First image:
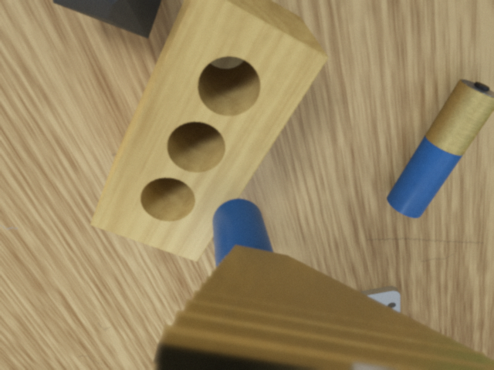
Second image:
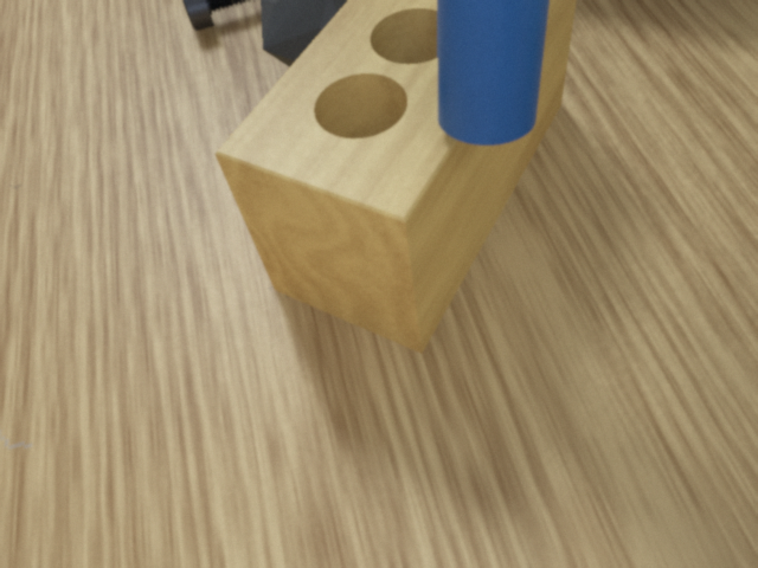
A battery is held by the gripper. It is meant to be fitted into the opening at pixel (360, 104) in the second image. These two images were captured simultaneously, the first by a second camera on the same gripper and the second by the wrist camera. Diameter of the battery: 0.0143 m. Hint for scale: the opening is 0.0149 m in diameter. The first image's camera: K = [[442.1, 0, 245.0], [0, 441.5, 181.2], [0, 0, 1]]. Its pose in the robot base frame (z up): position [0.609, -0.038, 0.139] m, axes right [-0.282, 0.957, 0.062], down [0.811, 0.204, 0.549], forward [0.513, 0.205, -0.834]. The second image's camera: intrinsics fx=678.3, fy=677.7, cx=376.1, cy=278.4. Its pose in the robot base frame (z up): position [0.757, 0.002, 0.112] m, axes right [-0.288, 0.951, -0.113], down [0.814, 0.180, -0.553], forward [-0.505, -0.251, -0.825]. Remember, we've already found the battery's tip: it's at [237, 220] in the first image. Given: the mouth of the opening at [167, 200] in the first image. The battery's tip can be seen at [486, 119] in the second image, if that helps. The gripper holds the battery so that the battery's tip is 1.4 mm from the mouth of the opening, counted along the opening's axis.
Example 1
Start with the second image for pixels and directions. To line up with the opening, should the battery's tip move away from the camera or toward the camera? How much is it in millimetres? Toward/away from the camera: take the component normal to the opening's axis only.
away, 8 mm
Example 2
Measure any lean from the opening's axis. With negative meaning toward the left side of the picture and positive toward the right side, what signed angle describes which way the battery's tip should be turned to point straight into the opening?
+2.8°
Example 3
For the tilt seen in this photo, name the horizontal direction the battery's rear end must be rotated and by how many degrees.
Left, 2.8°
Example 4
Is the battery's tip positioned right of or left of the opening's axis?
right
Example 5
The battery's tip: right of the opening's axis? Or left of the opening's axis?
right
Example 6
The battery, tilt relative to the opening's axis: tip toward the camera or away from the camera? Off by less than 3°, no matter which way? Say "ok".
toward
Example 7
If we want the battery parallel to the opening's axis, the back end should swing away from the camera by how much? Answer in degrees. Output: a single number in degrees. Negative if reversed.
-11.1
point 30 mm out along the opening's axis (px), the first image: [156, 280]
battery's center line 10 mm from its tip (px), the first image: [240, 238]
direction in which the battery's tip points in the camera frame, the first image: [-0.10, -0.38, 0.92]
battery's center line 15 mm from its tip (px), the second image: [491, 20]
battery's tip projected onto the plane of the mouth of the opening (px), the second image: [486, 126]
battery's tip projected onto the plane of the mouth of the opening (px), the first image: [237, 217]
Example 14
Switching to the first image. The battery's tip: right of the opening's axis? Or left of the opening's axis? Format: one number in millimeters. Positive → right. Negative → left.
19
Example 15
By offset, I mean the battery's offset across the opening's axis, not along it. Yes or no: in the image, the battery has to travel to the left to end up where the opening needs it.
Yes
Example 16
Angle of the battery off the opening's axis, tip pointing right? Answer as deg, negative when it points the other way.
-1.6
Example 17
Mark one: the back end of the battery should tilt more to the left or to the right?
left
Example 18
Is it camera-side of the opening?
No.
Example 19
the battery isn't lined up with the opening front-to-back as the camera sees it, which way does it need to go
forward, toward the camera
